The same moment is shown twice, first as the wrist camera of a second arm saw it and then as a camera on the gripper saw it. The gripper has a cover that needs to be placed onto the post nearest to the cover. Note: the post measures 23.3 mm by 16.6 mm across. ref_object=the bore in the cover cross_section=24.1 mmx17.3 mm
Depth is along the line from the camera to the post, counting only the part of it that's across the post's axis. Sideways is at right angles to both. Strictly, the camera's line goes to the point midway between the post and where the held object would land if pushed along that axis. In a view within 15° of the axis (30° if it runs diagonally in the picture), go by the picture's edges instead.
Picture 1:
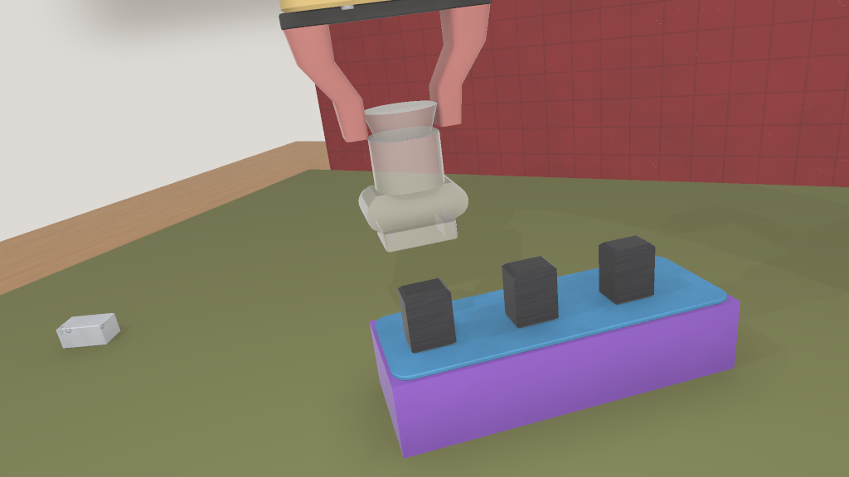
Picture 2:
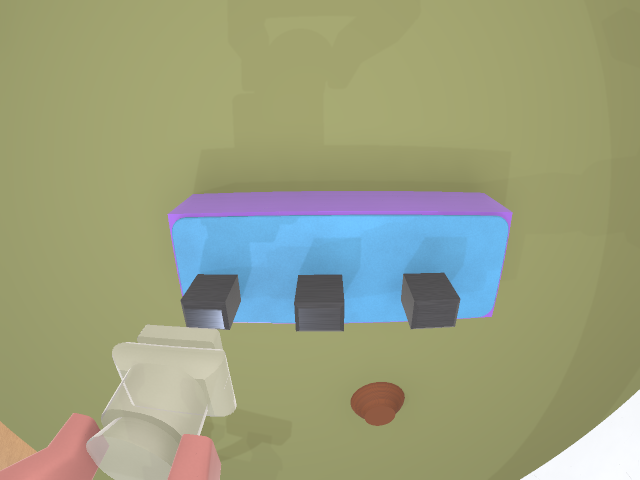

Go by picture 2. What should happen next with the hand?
It's lined up and straight, so guide it straight on.
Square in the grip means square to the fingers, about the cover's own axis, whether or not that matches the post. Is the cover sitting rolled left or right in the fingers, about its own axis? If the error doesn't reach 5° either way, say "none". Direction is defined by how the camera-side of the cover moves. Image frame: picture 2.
none
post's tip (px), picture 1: (423, 286)
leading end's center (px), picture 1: (416, 236)
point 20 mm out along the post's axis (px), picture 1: (418, 249)
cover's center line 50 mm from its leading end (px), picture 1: (402, 133)
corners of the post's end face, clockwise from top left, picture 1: (401, 285), (438, 277), (445, 287), (407, 296)
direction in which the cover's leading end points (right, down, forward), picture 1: [0.12, 0.93, 0.36]
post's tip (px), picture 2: (203, 317)
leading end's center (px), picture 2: (186, 352)
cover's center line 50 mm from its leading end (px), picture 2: (144, 442)
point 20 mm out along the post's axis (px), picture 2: (191, 342)
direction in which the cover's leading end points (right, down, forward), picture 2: [0.00, -0.37, 0.93]
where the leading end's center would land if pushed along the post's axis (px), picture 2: (203, 317)
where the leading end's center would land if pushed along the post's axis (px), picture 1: (423, 286)
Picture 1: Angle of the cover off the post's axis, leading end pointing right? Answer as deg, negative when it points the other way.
0
